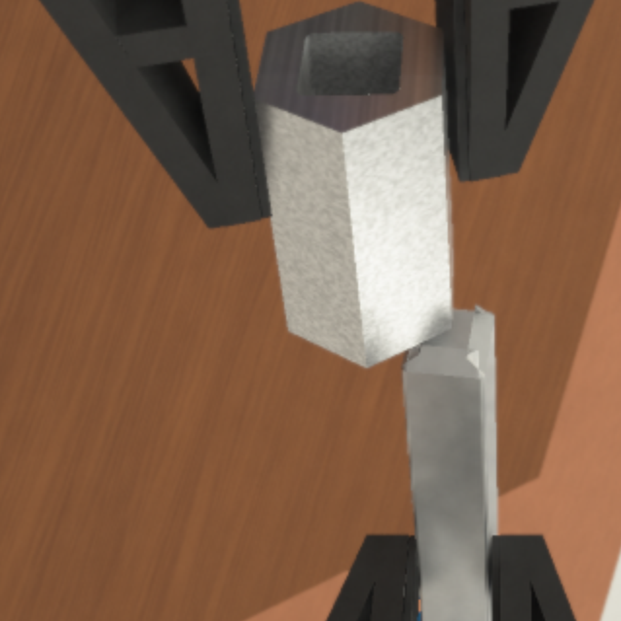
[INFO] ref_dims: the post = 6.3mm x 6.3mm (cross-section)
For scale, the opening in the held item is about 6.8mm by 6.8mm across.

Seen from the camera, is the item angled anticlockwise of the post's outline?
Yes
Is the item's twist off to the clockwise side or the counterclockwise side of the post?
counterclockwise
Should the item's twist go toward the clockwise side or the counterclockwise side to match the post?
clockwise
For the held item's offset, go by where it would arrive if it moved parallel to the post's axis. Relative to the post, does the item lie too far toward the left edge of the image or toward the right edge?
It lies too far toward the left edge.
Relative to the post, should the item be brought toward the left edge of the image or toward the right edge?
It should be brought toward the right edge.
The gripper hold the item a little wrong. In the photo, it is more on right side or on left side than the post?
Left side
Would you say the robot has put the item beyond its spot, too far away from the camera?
Yes
